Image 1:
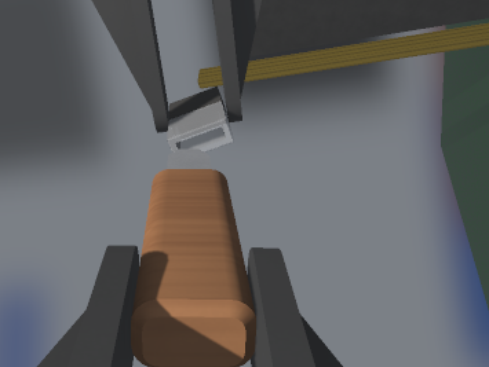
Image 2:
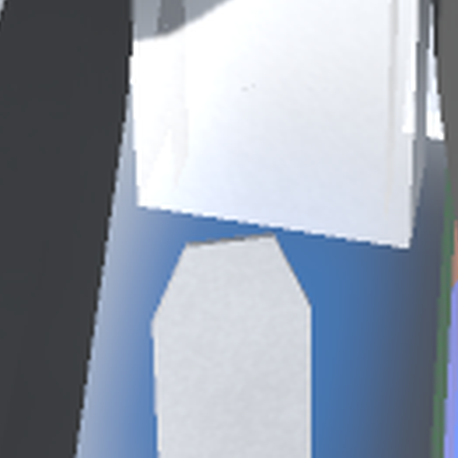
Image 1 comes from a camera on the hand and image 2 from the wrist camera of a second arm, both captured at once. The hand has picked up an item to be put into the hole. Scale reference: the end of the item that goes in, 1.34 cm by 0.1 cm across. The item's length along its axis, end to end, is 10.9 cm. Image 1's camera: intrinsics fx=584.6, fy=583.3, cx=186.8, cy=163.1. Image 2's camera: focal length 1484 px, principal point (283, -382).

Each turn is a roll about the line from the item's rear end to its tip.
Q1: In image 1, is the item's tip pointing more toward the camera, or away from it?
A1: away
